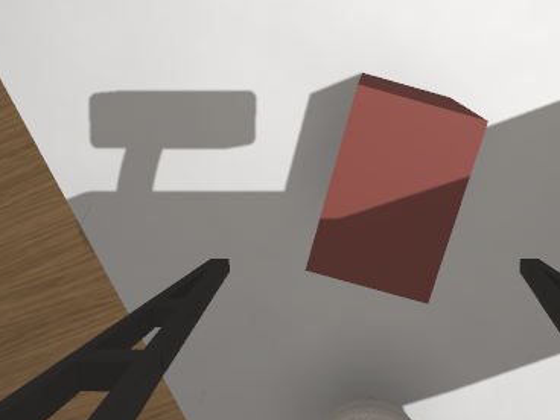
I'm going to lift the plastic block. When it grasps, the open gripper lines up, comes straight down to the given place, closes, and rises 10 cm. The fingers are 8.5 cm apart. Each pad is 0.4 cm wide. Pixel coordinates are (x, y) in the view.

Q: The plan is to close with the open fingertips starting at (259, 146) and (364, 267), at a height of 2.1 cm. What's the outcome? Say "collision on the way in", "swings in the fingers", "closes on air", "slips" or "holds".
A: slips
